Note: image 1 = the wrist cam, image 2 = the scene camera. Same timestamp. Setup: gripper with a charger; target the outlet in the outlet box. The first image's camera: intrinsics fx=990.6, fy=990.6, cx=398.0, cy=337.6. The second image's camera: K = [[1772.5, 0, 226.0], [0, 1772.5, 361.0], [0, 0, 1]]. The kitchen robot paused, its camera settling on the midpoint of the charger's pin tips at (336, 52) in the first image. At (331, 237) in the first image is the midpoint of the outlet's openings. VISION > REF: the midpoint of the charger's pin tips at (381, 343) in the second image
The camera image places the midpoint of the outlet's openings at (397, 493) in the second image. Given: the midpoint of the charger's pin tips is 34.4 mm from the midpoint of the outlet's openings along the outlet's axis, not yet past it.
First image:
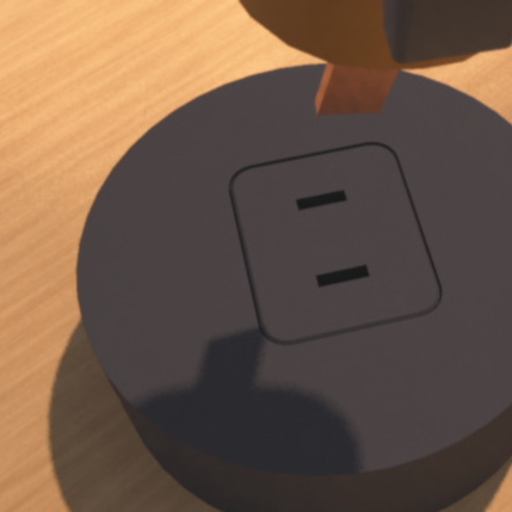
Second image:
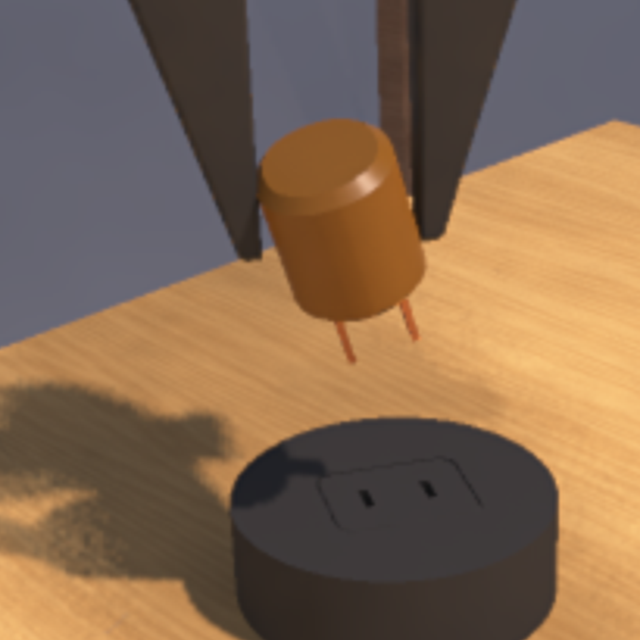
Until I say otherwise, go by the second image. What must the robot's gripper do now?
Tilt the charger's back end 13 degrees to the right and 14 degrees away from the viewer, pivoting on its leading end. Turn it 3 degrees anticlockwise, as seen from its back end. Move the charger 2.2 mm to the right and 2.6 mm away from the viewer. Then slide it straight in.
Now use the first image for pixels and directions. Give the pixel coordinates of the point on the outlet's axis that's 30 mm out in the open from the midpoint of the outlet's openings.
(315, 69)
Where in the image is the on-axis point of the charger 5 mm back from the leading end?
(346, 23)
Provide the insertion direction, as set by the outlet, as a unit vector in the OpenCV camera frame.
[0.00, 0.50, 0.86]
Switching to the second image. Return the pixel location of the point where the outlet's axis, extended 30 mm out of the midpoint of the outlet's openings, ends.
(393, 358)
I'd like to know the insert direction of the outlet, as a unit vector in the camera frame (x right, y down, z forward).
[0.07, 0.90, 0.43]
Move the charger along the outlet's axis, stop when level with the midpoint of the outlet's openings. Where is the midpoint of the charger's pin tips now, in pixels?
(386, 500)
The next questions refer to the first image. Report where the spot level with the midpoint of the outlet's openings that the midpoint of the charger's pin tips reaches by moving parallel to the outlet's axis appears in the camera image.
(350, 250)
